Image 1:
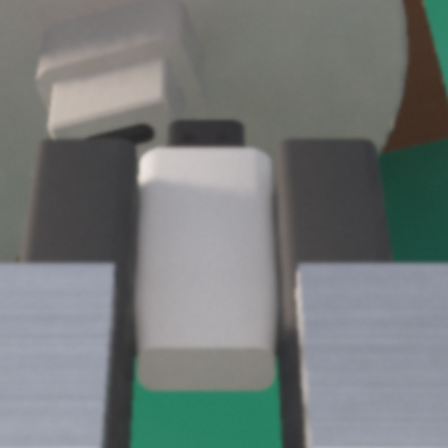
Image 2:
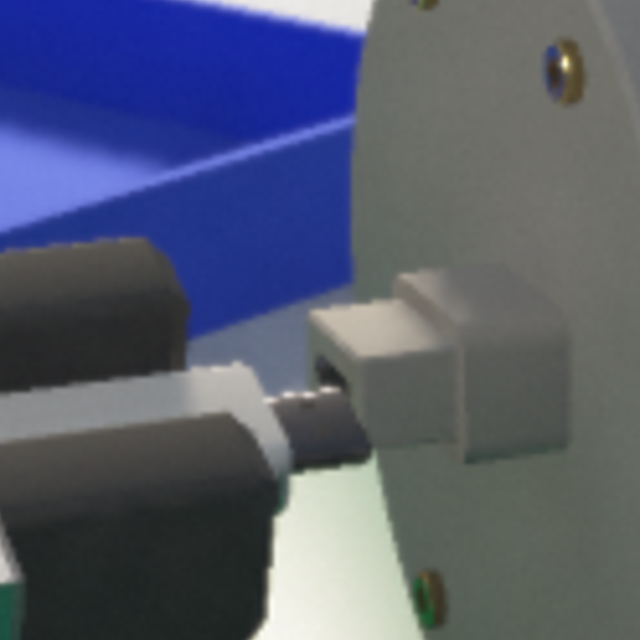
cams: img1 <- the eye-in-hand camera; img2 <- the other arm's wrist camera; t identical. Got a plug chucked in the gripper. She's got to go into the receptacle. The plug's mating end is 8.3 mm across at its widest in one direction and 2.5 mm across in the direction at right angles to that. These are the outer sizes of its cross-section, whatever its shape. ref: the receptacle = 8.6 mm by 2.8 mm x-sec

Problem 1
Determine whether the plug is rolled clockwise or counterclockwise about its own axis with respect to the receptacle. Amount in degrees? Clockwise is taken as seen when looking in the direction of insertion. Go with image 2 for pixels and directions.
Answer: 18° clockwise
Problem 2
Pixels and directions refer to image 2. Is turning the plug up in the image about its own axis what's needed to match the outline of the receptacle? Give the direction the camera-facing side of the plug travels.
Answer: Yes
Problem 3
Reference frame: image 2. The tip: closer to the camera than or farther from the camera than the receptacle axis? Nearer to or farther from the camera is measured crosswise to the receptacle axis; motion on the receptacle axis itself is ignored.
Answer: Closer
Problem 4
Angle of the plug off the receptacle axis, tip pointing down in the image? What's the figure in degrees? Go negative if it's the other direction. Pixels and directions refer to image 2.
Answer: 0
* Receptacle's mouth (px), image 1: (117, 139)
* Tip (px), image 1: (206, 127)
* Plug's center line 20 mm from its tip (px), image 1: (206, 257)
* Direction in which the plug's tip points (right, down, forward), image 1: [0.00, -0.65, 0.76]
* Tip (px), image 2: (355, 425)
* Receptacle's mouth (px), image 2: (332, 381)
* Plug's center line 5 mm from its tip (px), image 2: (292, 434)
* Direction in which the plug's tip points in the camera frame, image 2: [0.91, -0.09, 0.39]
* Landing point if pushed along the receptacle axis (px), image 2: (373, 423)
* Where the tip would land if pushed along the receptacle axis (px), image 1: (206, 119)
